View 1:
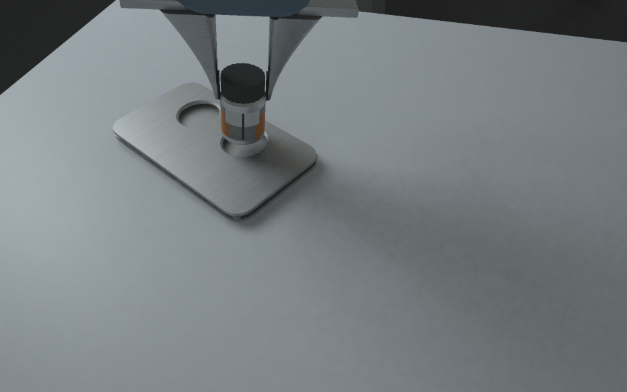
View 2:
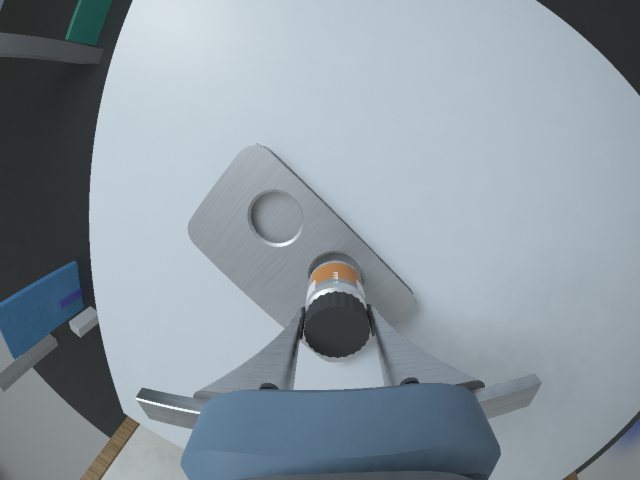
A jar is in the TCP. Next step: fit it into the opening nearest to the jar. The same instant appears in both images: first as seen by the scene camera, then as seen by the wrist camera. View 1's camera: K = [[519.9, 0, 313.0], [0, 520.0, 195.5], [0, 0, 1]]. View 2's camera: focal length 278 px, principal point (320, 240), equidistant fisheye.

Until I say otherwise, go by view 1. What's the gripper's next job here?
Tilt the jar's rear end 7 deg to the left, pivoting on its leading end. Then push it straight in.
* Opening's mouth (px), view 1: (244, 140)
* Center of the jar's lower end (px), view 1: (243, 133)
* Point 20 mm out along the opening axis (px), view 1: (240, 117)
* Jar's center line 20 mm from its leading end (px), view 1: (243, 109)
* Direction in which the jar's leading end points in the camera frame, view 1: [-0.09, 0.70, 0.71]
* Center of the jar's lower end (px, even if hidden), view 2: (335, 283)
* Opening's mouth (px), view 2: (336, 277)
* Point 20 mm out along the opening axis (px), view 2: (332, 294)
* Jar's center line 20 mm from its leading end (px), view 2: (335, 301)
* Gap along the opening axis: 7 mm
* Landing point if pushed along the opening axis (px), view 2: (336, 277)
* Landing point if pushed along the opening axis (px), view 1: (244, 140)
